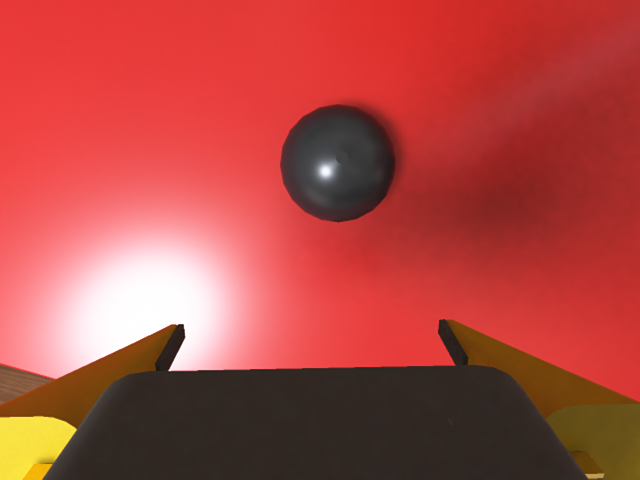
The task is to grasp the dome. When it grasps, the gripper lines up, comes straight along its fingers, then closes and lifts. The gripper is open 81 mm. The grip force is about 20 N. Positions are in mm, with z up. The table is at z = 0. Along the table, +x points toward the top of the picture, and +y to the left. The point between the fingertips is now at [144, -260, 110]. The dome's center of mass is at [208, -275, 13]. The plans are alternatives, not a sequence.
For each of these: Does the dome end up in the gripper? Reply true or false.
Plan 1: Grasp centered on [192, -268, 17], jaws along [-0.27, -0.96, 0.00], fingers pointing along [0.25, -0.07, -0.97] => false
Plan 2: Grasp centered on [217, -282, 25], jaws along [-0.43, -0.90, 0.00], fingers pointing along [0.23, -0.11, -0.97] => false
